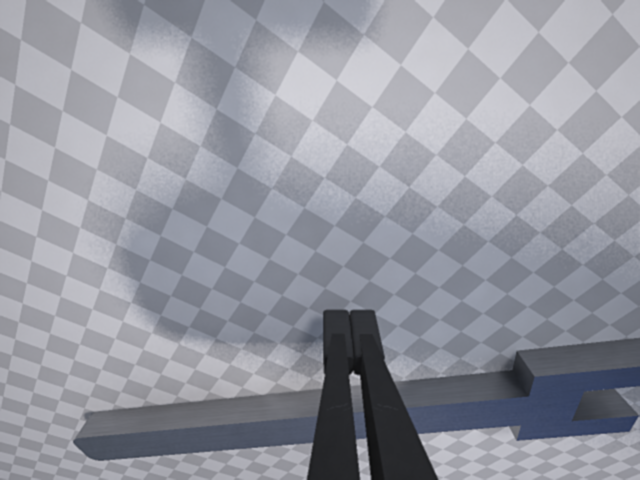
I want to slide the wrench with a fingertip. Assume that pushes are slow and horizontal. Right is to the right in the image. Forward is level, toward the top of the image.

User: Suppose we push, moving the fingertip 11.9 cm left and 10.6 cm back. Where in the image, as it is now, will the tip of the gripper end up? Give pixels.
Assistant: [123, 460]

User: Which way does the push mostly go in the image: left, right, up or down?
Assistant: left

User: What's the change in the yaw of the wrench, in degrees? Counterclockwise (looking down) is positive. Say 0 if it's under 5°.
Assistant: 11

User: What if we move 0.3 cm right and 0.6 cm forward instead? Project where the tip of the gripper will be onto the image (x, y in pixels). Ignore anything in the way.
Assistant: [357, 306]

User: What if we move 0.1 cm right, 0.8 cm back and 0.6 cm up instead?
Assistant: [352, 345]

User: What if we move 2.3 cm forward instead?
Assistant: [351, 268]

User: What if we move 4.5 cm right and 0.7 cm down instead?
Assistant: [462, 306]

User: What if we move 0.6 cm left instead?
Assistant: [333, 318]
